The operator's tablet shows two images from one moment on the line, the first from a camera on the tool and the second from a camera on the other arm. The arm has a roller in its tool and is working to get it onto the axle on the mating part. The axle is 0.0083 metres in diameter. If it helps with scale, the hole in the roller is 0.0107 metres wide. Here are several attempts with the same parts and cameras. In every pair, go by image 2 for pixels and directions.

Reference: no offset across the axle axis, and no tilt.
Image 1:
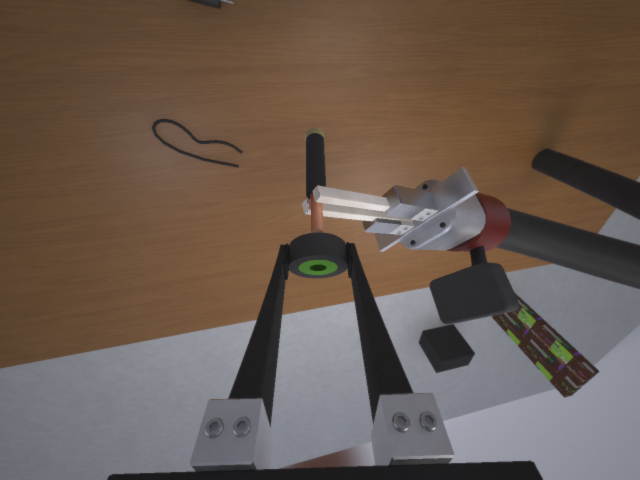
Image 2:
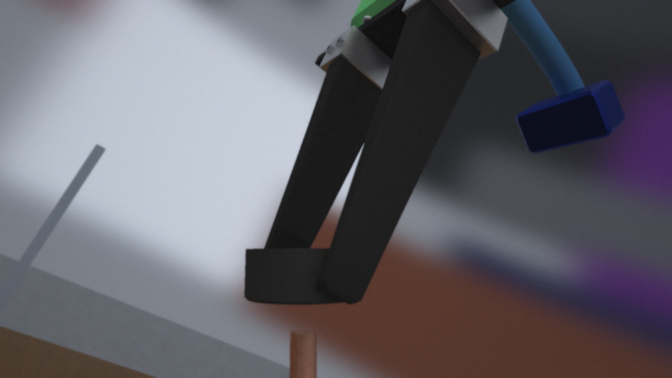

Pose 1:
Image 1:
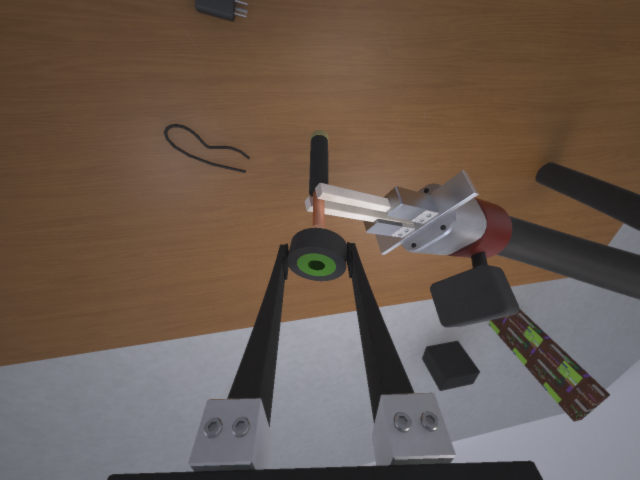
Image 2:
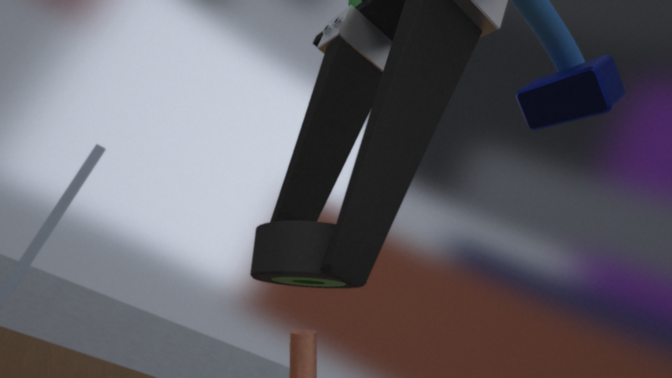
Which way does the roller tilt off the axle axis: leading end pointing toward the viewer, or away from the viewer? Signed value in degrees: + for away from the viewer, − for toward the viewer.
-10

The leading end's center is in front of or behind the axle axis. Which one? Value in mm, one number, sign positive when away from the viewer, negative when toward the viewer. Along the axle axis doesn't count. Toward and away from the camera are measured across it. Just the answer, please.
0.1

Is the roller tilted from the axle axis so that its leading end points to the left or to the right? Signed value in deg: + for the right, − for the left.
-4

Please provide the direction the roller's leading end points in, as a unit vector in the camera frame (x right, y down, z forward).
[-0.06, 0.94, -0.33]

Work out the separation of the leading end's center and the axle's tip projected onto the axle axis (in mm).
15.0

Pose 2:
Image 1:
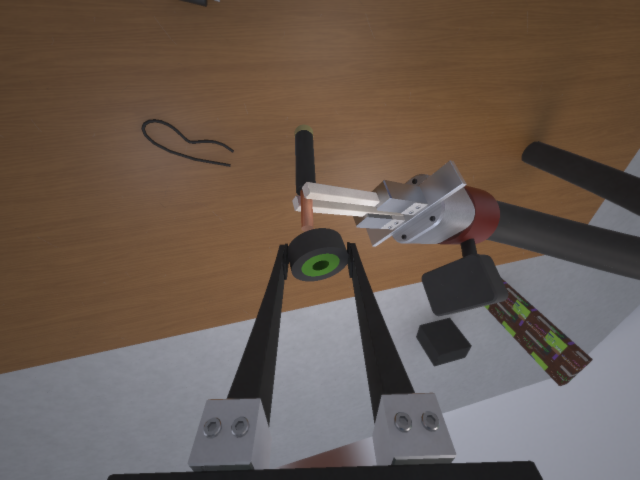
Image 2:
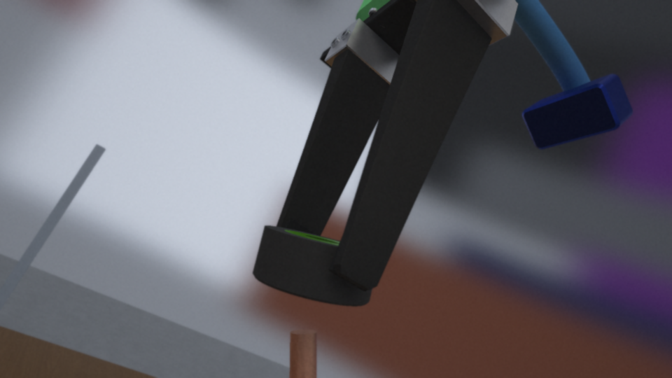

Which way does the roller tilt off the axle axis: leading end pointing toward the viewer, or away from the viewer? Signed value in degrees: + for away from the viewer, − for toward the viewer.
6

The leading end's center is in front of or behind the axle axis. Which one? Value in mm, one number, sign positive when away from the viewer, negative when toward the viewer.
-3.6

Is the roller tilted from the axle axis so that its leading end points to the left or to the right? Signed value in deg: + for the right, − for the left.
-14

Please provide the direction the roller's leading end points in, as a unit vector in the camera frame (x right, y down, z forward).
[-0.24, 0.97, -0.08]

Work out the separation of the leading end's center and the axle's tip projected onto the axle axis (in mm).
13.4

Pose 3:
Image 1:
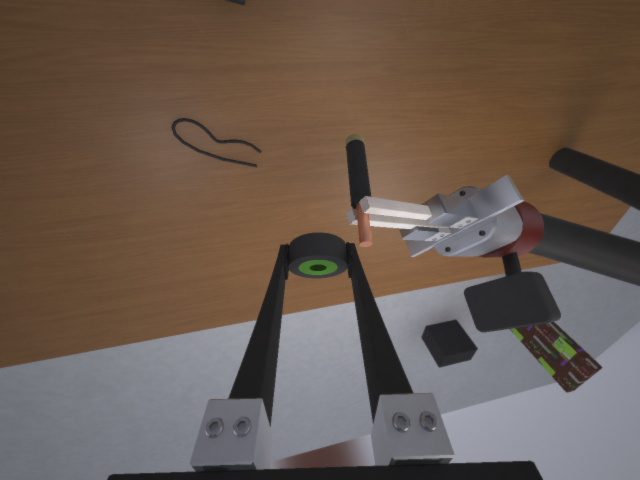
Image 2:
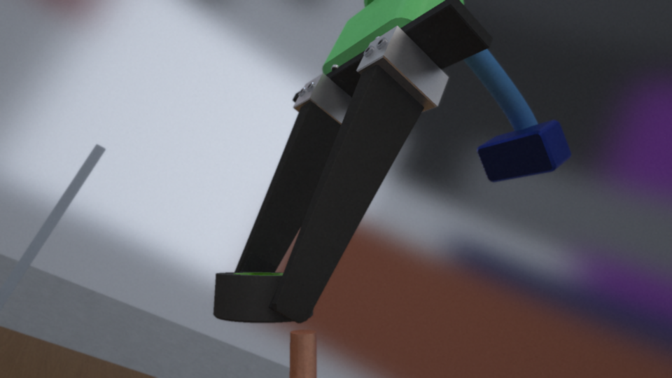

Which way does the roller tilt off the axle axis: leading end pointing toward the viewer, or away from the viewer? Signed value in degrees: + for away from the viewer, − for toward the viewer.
0

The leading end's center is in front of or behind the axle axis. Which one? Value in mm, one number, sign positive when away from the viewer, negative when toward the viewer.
28.6

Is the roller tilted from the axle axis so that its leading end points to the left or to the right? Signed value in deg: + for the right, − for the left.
-1

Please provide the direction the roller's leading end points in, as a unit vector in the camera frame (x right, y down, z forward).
[-0.02, 0.98, -0.17]

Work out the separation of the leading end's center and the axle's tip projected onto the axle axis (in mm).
1.1

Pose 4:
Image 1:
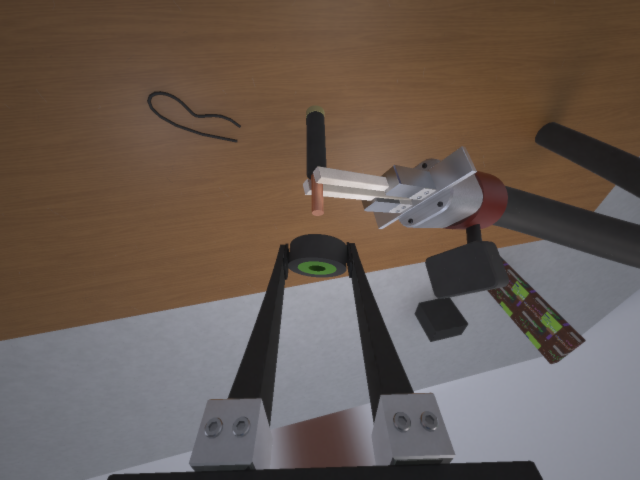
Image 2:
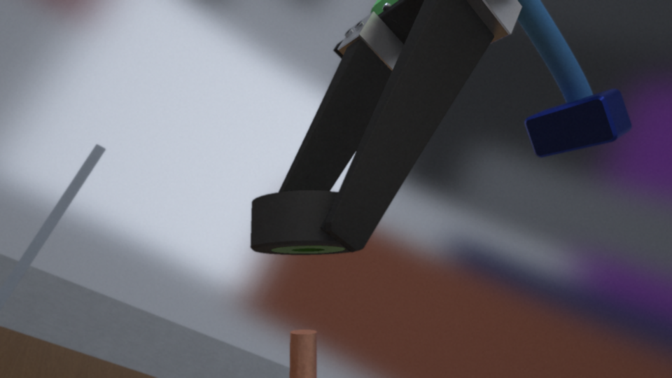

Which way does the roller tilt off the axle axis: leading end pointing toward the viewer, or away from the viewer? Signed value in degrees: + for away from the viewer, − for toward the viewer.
-5

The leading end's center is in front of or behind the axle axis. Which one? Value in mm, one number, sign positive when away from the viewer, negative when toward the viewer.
0.8

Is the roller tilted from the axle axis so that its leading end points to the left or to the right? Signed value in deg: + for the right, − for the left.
1

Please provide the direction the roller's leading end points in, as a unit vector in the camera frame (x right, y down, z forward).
[0.02, 0.97, -0.26]

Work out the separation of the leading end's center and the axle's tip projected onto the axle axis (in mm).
24.9
